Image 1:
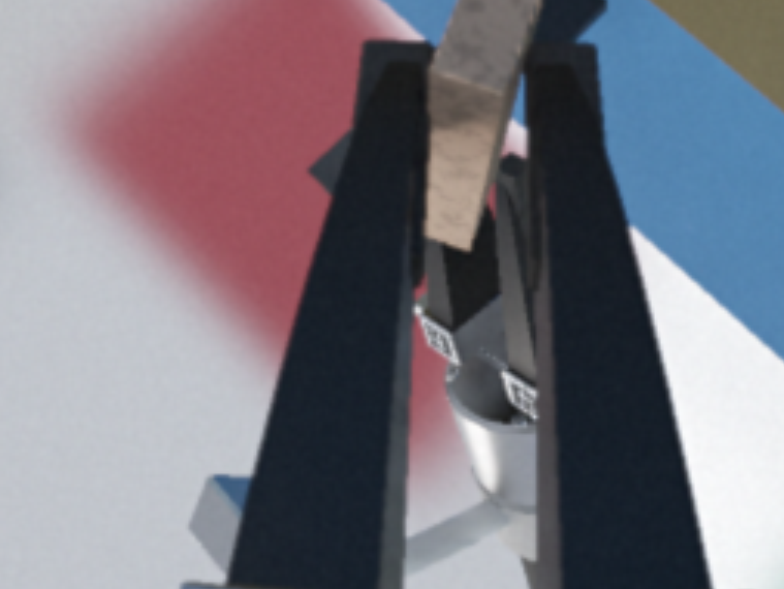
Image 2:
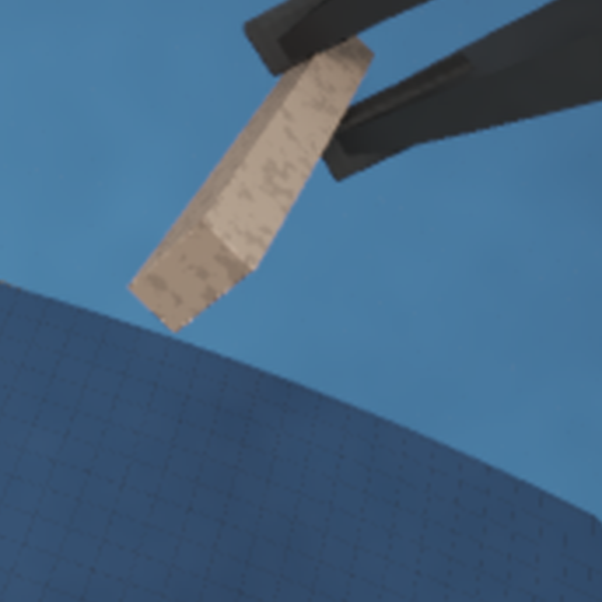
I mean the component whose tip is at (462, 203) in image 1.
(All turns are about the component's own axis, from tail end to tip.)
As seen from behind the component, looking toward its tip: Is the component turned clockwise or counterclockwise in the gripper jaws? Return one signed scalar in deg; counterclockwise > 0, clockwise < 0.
-18

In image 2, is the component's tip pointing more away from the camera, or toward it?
toward

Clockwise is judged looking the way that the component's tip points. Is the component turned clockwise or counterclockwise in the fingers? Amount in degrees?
clockwise, 18 deg
